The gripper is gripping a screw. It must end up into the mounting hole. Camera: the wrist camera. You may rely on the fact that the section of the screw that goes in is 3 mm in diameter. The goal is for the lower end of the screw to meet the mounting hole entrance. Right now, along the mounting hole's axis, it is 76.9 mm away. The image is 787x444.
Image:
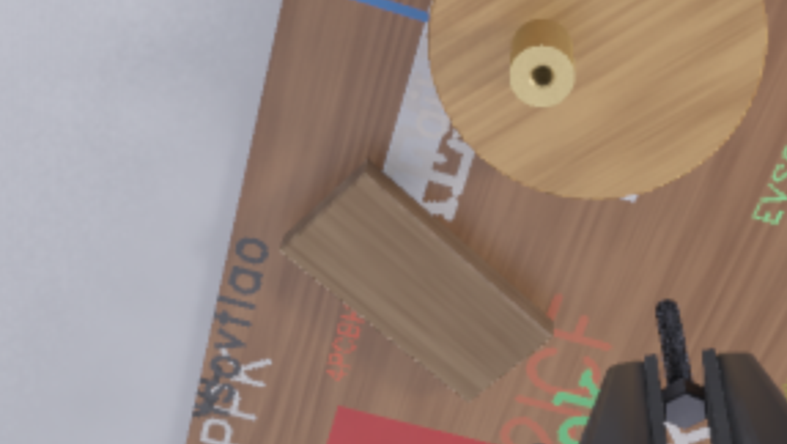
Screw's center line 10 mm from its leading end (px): (675, 357)
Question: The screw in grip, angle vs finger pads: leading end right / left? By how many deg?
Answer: 1.4° left
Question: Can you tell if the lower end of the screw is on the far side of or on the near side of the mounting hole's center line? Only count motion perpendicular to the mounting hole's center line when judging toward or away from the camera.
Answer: Near side
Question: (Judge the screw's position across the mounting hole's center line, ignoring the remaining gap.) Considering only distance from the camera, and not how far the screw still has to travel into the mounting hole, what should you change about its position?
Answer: Move it farther from the camera
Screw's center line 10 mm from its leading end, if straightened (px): (674, 357)
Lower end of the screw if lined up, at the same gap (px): (541, 326)
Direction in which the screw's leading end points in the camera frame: [-0.04, -0.56, 0.83]
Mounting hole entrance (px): (542, 76)
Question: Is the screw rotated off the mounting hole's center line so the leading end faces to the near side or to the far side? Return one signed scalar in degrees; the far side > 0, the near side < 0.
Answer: -0.6
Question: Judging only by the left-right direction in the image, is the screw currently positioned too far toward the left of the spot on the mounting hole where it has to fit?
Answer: No
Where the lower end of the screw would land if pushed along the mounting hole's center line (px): (629, 63)
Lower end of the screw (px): (666, 308)
